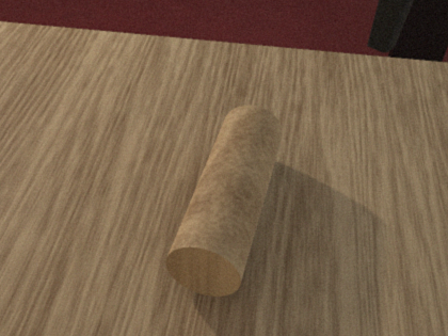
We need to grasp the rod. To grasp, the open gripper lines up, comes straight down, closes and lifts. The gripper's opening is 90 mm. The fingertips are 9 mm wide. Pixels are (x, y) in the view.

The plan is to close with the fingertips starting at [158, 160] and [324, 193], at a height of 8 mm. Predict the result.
It's held firmly, and lifts cleanly.
